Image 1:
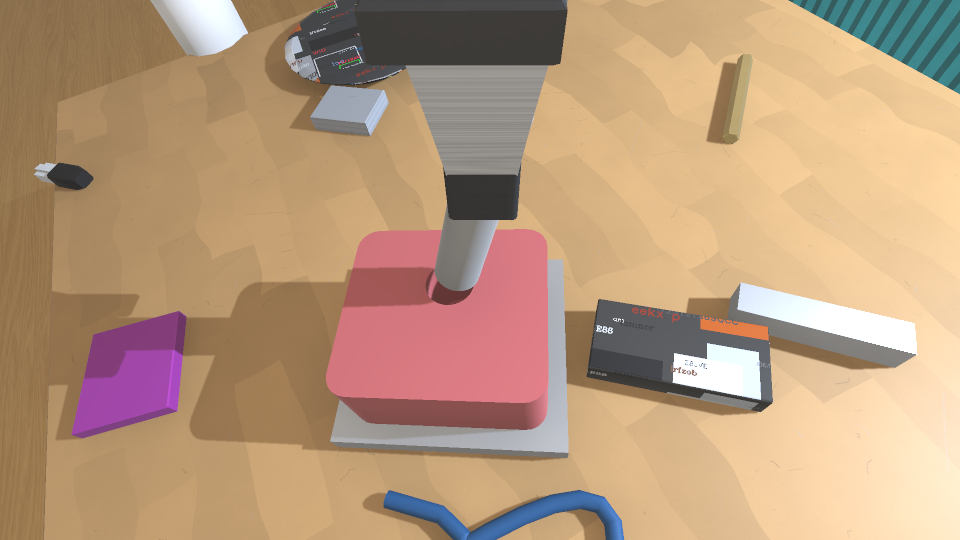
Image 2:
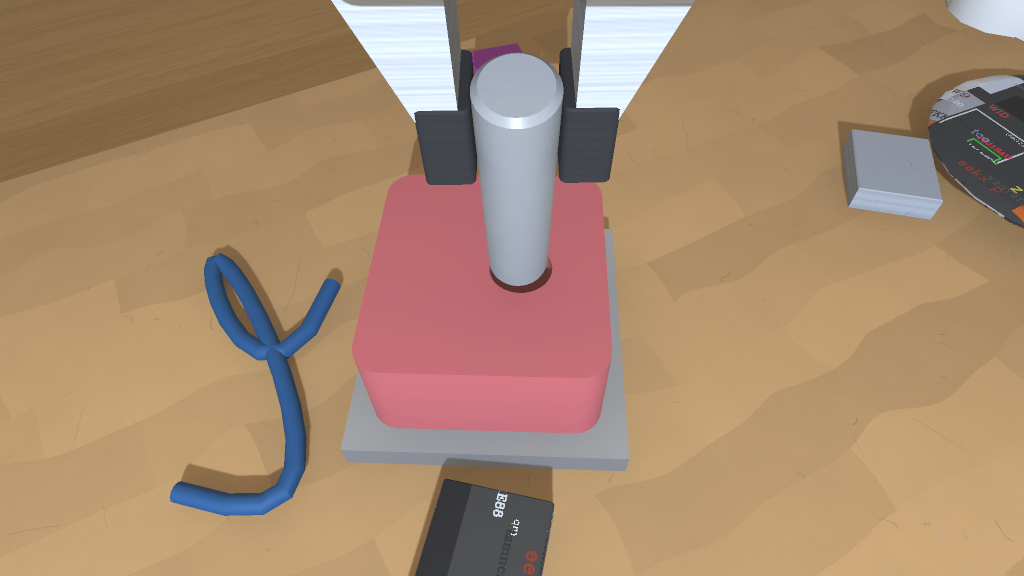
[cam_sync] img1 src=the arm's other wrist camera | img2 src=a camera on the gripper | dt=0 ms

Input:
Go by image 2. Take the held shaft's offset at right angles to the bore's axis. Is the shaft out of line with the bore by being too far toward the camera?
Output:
Yes

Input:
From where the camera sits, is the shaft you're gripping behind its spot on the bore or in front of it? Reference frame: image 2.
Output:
In front

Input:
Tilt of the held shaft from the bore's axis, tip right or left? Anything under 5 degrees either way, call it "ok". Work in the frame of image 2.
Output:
ok

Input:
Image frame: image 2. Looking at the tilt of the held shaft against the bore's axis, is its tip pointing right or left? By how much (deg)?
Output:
0 degrees

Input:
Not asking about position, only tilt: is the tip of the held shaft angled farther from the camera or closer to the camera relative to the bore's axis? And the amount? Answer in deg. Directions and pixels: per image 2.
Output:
Farther, 17 degrees

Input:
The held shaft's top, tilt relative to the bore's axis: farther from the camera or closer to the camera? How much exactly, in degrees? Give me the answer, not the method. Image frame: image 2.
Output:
Closer, 17 degrees

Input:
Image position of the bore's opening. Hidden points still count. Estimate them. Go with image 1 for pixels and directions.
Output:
[449, 283]

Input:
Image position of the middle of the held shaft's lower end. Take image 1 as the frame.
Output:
[456, 273]

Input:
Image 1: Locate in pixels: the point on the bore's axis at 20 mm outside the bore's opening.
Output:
[441, 256]

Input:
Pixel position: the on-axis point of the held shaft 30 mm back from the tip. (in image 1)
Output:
[468, 228]

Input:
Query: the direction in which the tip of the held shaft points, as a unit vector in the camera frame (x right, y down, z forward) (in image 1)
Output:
[-0.18, 0.53, 0.83]

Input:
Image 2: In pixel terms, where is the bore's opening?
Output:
[520, 267]

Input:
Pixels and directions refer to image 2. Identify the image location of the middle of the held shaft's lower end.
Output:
[518, 260]

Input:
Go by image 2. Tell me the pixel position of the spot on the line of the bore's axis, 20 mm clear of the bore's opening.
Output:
[520, 225]

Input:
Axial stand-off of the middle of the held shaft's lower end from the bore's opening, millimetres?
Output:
9 mm

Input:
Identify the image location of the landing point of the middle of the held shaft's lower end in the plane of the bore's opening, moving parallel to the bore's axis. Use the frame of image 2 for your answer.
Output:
[518, 278]

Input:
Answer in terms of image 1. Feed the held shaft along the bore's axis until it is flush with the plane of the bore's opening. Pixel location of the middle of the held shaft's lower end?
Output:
[459, 284]

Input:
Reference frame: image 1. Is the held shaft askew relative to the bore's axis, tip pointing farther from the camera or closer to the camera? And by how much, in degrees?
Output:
Farther, 5 degrees
